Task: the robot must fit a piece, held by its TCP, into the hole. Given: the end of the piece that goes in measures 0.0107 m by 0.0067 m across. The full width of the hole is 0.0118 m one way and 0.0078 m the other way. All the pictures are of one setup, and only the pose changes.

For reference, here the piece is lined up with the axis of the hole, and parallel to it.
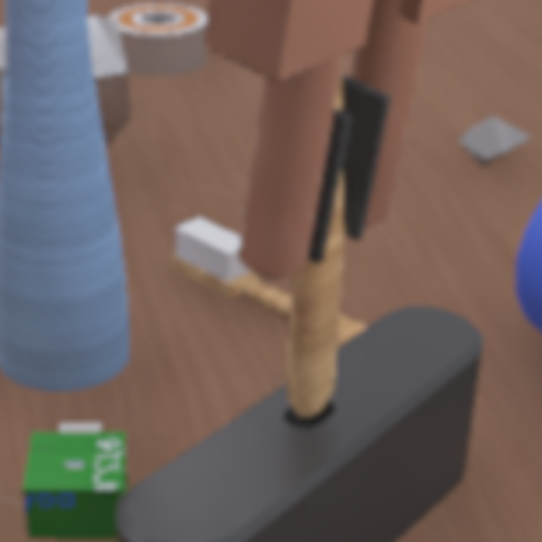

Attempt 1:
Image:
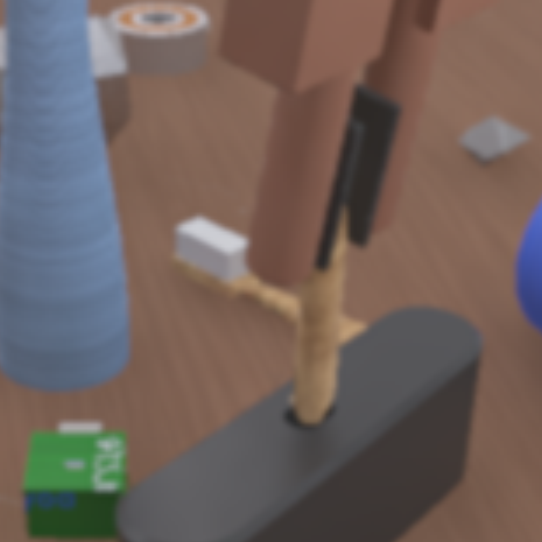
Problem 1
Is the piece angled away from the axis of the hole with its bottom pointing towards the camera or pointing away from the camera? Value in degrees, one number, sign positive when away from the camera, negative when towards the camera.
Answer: 0

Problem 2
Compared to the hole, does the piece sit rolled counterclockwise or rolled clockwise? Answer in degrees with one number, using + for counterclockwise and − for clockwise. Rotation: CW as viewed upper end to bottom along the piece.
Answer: 17

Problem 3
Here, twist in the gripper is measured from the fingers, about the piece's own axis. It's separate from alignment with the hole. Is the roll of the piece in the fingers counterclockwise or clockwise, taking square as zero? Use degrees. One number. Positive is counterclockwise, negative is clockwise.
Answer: 17

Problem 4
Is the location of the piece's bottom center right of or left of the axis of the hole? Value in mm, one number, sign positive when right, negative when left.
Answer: 0.6

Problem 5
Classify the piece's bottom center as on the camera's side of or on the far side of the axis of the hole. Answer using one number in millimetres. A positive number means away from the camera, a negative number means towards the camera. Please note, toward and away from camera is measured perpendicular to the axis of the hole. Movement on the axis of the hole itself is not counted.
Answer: -2.4

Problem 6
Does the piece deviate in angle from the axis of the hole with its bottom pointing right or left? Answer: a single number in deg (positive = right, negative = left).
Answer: -1

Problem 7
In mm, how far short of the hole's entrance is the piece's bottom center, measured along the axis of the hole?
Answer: 1.3 mm

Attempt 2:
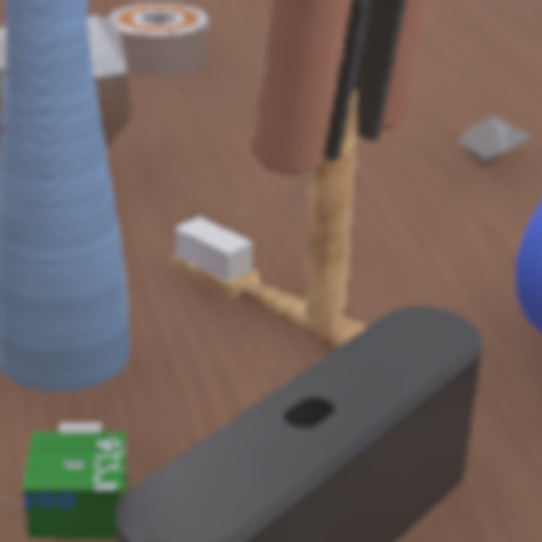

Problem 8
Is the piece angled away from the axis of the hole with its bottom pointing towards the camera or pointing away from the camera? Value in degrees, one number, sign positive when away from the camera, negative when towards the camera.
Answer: 0

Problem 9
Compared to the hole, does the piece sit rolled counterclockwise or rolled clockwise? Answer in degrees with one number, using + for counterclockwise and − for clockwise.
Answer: 23

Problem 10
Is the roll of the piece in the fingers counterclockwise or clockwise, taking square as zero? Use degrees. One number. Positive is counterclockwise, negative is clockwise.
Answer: 23

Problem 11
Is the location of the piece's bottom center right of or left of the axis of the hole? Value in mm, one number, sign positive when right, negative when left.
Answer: 1.8

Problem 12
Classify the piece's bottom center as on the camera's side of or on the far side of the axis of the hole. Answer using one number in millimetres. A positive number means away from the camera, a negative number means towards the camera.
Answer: -1.6

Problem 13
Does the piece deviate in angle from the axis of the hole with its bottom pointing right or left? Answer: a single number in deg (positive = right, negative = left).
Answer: 0

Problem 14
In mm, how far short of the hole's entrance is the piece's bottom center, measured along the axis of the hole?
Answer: 21.6 mm

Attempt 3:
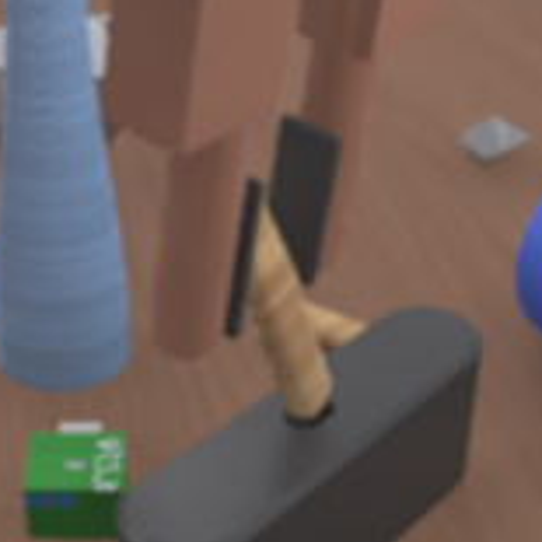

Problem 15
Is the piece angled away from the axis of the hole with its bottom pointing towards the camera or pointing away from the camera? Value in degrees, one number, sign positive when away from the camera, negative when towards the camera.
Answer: 21

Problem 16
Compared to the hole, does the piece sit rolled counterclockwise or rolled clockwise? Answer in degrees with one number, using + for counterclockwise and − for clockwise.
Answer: -3

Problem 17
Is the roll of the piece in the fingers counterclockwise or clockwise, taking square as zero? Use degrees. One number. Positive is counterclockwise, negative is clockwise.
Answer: -6

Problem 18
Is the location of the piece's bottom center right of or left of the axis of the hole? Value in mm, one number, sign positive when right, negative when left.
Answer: 0.2

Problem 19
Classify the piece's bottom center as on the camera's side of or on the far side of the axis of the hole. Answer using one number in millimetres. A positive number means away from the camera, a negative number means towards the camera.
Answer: 0.2

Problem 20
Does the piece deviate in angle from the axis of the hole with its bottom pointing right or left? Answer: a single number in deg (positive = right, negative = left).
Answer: 13

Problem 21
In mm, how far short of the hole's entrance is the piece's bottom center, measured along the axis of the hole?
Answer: 1.5 mm

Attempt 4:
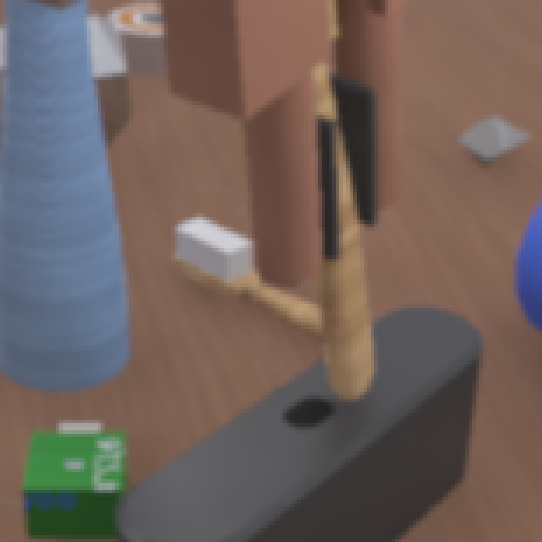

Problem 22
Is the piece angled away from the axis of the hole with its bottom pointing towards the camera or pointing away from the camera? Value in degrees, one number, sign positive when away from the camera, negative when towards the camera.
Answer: 4

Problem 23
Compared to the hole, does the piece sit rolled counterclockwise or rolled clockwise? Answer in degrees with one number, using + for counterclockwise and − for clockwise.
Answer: 0

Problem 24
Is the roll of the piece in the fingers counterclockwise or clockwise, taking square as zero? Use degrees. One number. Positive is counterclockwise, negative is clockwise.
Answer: 0

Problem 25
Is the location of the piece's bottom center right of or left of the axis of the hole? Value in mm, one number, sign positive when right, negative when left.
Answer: 8.4

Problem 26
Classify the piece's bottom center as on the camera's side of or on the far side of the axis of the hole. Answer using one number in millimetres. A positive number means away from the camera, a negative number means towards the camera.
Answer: 6.7

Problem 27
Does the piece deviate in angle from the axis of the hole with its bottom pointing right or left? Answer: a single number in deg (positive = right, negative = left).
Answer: 9

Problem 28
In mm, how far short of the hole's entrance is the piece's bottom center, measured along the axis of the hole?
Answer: 1.1 mm

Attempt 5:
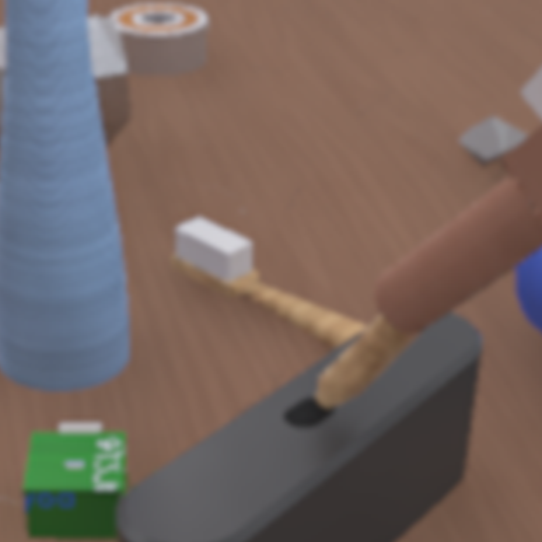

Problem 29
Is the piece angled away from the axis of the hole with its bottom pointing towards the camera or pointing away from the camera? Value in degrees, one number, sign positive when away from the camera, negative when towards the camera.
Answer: 16

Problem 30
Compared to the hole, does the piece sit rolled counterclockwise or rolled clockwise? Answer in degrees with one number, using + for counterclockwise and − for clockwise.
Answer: -6

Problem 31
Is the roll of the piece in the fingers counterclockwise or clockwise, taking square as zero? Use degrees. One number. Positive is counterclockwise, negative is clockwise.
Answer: -6

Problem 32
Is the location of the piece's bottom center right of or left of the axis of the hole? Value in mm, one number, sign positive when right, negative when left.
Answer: 3.7

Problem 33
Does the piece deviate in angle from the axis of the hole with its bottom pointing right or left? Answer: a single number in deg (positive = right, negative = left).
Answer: -29

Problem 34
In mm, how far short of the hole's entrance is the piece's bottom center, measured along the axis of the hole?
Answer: 3.9 mm

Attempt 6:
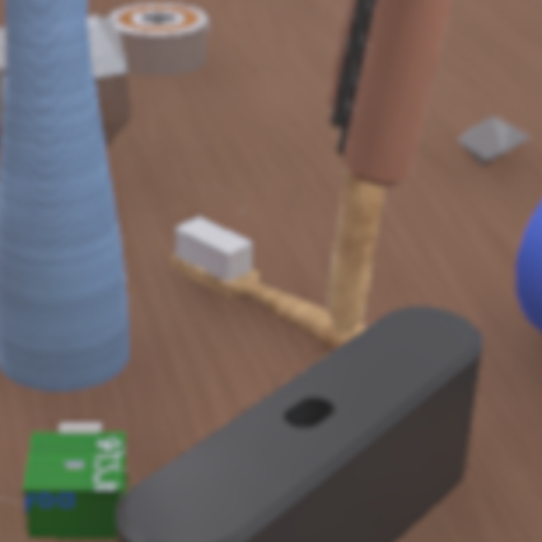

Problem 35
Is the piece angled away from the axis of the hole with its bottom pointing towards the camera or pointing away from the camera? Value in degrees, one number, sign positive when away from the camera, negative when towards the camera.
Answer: -3

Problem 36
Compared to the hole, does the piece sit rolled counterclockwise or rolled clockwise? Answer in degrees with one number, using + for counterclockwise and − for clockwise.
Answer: 42

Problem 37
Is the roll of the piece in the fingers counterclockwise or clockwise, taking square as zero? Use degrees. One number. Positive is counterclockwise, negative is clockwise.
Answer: 0

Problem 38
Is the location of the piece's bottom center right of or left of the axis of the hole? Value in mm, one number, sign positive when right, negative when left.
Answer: 5.2

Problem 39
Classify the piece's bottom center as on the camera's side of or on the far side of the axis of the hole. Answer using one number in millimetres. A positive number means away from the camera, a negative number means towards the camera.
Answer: 1.7

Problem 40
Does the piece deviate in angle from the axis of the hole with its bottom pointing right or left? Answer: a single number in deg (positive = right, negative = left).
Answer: -5

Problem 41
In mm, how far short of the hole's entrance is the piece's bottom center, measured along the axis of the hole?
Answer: 19.2 mm

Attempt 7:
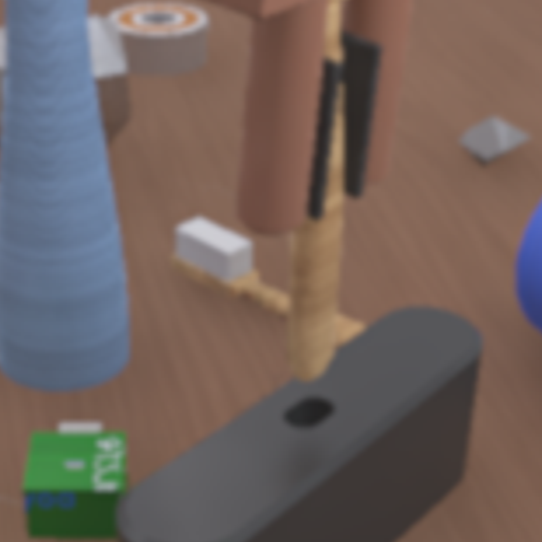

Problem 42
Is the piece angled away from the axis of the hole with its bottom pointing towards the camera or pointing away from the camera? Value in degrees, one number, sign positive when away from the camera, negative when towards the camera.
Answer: 0

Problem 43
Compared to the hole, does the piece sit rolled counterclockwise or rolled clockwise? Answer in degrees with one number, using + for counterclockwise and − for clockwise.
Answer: 0

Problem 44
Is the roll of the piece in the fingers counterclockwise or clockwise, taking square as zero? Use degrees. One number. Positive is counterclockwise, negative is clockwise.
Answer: 0

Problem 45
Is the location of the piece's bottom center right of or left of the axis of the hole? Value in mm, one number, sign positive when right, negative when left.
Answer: -0.4

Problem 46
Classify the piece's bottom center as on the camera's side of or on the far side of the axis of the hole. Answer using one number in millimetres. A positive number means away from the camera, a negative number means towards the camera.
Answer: -0.1

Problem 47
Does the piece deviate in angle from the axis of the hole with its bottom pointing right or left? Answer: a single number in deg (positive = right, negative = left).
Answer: 0

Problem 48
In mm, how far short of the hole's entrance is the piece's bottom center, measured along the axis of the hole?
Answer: 9.4 mm
